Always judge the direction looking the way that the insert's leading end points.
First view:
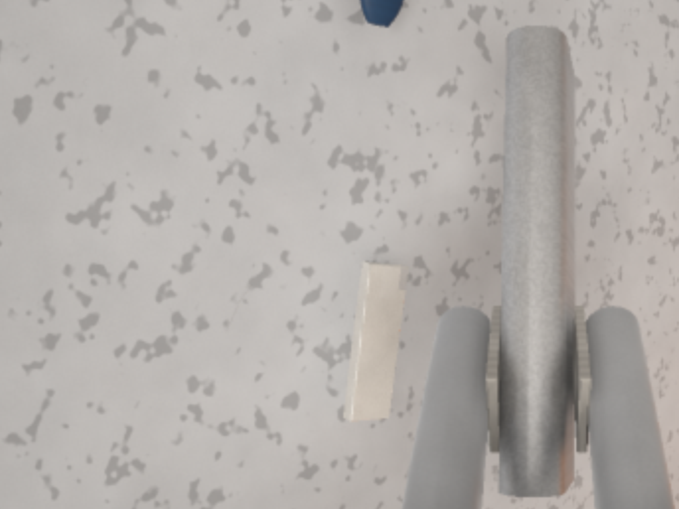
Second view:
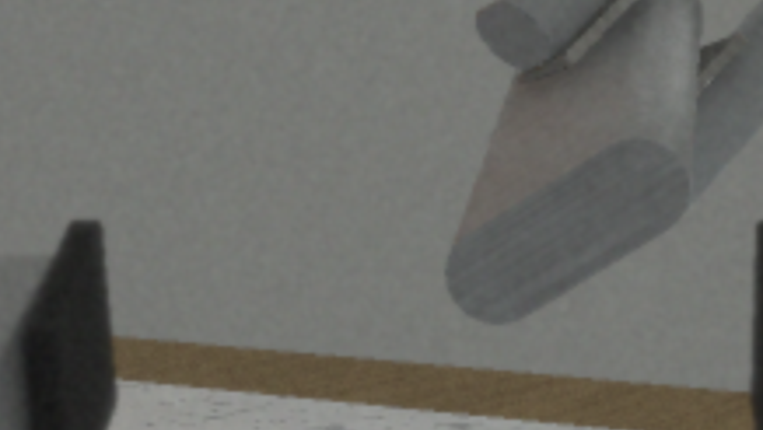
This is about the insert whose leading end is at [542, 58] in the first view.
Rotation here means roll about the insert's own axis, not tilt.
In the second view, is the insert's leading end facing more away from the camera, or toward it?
Toward
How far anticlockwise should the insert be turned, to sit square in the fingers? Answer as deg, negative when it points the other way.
-7
